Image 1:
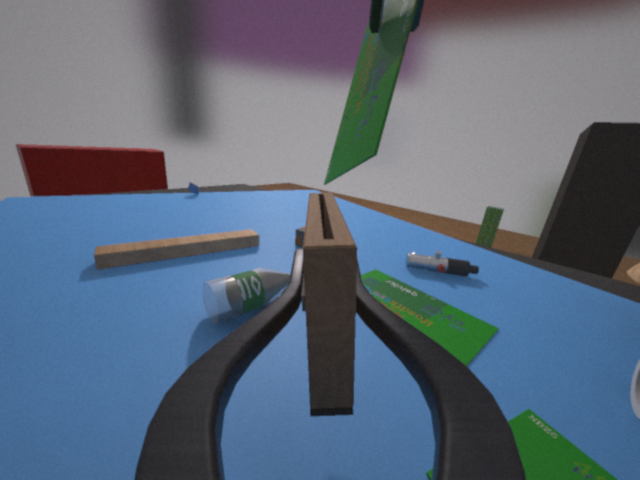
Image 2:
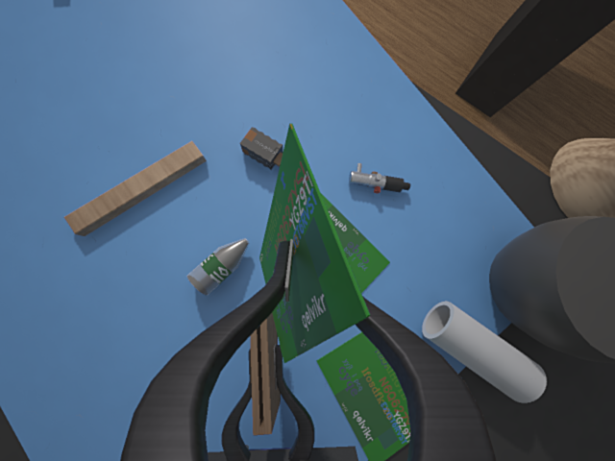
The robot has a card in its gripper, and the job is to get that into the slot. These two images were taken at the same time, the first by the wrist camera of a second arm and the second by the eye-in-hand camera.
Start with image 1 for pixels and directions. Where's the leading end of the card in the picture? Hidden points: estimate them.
(343, 174)
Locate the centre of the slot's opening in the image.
(323, 208)
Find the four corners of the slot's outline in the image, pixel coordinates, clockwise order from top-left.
(318, 194), (323, 194), (334, 238), (323, 238)
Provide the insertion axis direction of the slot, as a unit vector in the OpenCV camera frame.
[0.02, 0.95, 0.31]
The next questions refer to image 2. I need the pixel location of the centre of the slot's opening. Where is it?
(259, 365)
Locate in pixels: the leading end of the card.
(271, 305)
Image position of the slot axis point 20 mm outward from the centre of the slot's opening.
(250, 378)
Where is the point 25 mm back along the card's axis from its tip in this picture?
(279, 288)
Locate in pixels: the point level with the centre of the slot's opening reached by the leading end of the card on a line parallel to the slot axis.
(273, 304)
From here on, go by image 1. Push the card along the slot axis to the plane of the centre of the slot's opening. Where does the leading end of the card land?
(343, 192)
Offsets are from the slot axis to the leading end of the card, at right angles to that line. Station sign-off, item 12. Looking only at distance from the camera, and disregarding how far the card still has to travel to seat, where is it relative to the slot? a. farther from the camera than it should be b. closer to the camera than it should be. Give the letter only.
a
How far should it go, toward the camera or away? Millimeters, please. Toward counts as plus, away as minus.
+29 mm
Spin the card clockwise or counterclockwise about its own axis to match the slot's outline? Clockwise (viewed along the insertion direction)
clockwise
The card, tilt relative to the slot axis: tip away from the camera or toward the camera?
toward
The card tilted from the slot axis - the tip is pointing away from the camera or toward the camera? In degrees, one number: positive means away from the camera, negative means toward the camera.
-20
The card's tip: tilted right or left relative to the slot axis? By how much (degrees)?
15° left
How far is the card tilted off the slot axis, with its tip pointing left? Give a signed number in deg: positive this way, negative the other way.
+15
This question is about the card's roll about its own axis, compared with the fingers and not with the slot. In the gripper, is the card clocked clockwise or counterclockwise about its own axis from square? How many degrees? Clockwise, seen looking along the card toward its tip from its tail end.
18° counterclockwise
